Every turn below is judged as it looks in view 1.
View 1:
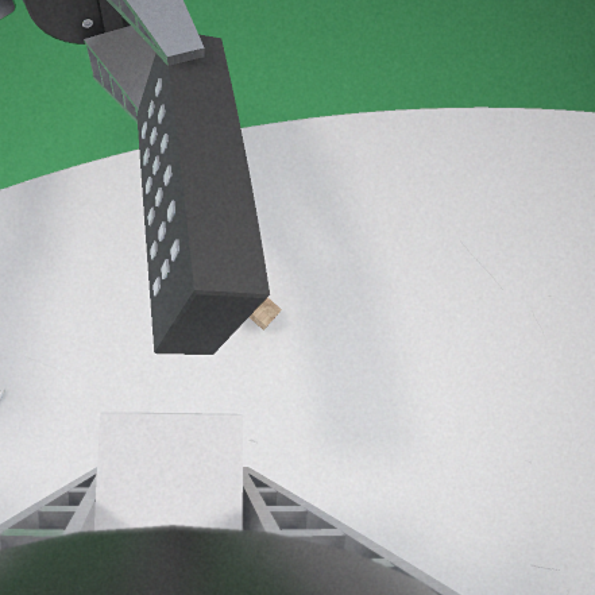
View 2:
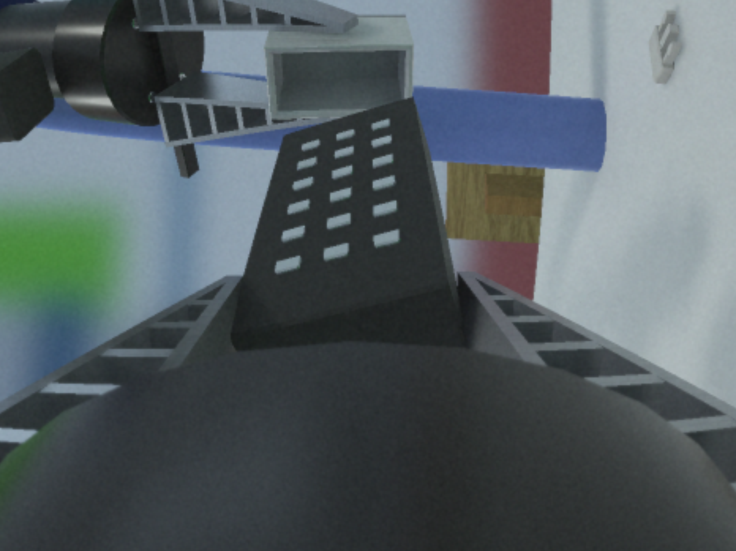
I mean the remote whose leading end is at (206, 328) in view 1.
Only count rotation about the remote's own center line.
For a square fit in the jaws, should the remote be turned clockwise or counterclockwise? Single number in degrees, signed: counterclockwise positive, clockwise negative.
17
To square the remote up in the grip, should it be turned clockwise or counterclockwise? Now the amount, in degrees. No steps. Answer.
17° counterclockwise
